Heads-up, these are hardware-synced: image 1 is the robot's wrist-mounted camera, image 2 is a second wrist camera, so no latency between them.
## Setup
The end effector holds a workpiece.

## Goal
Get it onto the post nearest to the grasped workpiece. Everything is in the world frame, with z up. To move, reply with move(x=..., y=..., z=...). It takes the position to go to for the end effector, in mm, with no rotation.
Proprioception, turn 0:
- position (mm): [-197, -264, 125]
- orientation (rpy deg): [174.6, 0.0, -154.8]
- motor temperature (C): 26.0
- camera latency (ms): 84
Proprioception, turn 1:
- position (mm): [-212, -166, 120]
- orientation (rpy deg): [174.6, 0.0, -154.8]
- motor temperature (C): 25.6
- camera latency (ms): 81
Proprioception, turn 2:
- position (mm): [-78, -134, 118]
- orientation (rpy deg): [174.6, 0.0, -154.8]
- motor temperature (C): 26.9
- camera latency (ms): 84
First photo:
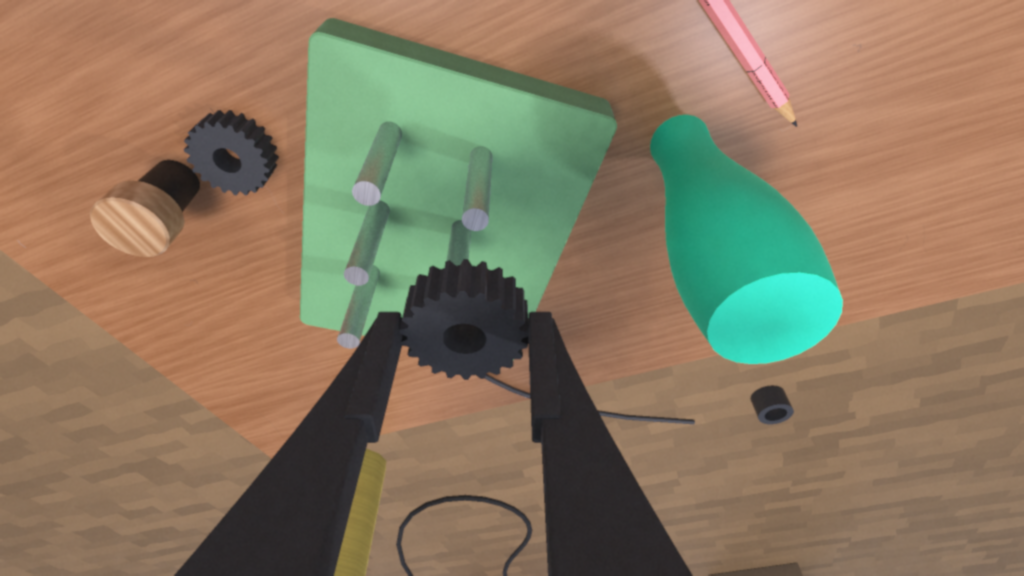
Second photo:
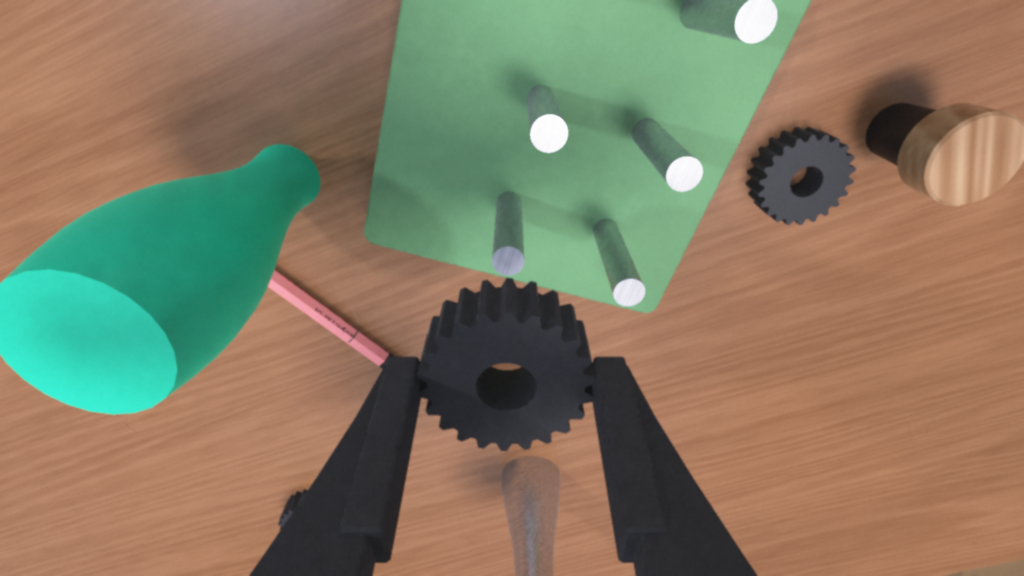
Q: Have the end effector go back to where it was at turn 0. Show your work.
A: Now at [-78, -134, 118]
Move by [-119, -130, 7]
x: -78 - 119 = -197
y: -134 - 130 = -264
z: 118 + 7 = 125
=> move(x=-197, y=-264, z=125)
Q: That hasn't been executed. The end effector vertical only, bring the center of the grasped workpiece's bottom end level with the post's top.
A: move(x=-78, y=-134, z=75)
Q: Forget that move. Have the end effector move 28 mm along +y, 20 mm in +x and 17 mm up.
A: move(x=-58, y=-106, z=135)
